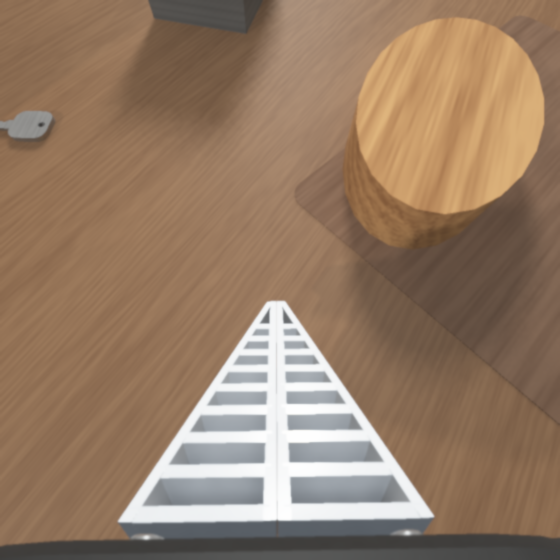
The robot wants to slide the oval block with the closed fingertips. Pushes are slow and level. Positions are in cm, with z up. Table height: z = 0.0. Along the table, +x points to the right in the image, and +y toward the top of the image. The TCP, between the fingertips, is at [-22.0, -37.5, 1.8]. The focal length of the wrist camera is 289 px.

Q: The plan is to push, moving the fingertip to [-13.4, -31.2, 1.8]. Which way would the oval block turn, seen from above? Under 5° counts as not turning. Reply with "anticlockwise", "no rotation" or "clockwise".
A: anticlockwise

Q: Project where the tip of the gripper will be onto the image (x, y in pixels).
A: [454, 184]

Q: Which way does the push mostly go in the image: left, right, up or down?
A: right

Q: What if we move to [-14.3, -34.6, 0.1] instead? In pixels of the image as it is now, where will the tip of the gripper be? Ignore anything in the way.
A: [433, 262]

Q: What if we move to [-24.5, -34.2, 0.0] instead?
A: [226, 255]

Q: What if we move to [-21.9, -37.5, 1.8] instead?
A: [279, 309]

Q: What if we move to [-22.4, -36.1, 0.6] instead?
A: [266, 285]

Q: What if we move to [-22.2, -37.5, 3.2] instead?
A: [269, 297]
